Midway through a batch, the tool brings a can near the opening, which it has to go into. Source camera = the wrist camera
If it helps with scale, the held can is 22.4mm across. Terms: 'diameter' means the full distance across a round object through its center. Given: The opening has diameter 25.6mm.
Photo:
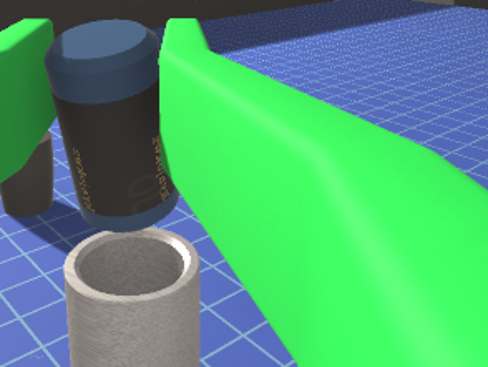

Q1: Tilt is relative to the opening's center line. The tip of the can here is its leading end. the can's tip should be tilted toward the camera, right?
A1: yes
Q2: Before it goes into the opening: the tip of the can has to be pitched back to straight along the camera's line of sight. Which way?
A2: Toward the lens
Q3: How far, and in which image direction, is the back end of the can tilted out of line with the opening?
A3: 7° to the left
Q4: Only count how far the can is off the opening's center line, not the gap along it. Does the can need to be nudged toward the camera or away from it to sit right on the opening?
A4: Away from it
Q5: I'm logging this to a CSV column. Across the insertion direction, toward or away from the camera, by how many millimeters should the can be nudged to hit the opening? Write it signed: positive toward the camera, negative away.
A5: -7.2
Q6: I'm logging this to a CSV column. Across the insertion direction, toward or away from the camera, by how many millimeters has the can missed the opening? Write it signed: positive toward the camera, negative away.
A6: 7.2
